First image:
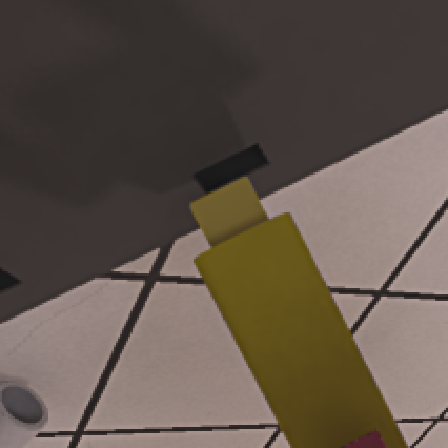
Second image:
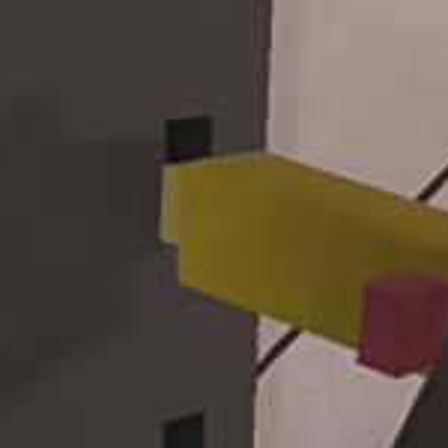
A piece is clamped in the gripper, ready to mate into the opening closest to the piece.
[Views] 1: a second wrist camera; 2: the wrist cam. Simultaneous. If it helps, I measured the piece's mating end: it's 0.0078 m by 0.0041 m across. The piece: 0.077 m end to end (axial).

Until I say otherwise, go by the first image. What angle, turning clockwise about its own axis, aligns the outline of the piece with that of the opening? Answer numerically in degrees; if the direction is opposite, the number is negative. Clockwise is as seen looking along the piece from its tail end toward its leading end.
-5
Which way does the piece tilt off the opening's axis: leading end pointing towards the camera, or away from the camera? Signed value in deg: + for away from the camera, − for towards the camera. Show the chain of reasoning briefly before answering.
If it were straight, the piece would be seen about 61° from end-on
It's seen about 73° from end-on
Its tail end leans 73 - 61 = 12° away from the camera, so its leading end points towards the camera
Final answer: -12
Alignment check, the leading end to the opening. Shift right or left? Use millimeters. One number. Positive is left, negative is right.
-2.5
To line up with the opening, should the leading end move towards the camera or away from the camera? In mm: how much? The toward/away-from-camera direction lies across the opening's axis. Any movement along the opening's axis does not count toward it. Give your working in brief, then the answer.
The first image: leading end at [220, 194], opening at [231, 169]
The second image: leading end at [176, 199], opening at [189, 159]
Let g be the gap along the axis, d the offset away from the first image's camera, and s the offset to the right in the first image
s ≈ -2.5 mm
In the first image it looks 2.0 mm out along the axis: 0.86 g + 0.5 d + 0.01 s = 2.0
In the second image it looks 4.2 mm across the axis (down is positive): -0.46 d - 0.89 s = 4.2
Solving: g = 4.9 mm, d = -4.3 mm
Final answer: away, 4.3 mm
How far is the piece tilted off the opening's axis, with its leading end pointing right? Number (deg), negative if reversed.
-4
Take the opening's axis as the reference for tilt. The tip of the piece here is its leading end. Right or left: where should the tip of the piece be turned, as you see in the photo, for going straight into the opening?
right
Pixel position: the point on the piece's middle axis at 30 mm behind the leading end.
[335, 418]
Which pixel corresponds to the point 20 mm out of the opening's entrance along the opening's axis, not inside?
[293, 310]
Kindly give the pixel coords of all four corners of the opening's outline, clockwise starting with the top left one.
[192, 175], [257, 144], [268, 164], [207, 193]
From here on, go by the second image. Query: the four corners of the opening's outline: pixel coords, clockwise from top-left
[167, 122], [211, 116], [209, 195], [166, 202]
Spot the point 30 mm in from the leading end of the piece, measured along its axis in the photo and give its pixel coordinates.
[413, 283]
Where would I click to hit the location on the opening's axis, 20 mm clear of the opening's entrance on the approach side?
[303, 226]
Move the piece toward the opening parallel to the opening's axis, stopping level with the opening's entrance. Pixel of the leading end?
[150, 183]
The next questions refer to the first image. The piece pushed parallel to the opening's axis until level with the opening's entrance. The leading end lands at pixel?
[205, 159]
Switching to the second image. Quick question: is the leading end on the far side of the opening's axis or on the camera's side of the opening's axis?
camera's side
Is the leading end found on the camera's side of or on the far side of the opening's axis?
camera's side
